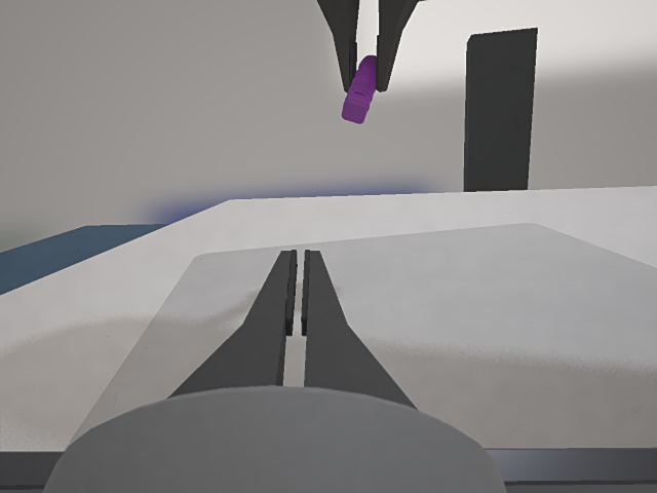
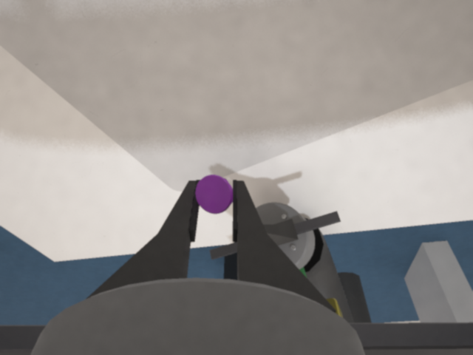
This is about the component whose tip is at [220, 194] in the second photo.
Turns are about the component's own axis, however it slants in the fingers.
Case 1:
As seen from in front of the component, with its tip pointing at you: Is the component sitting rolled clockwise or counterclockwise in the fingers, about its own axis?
clockwise

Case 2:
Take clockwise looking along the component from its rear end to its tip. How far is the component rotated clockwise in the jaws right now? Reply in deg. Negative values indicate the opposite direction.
-25.9

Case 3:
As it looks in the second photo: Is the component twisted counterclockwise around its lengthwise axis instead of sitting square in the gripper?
yes

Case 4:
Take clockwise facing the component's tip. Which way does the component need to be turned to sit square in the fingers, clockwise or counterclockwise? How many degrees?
counterclockwise, 25.9°
